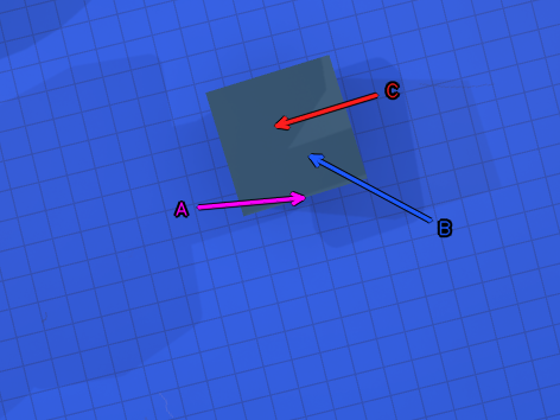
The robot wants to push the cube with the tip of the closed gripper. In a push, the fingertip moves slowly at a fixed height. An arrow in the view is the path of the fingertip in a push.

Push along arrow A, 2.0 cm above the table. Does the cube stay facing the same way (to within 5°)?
No.
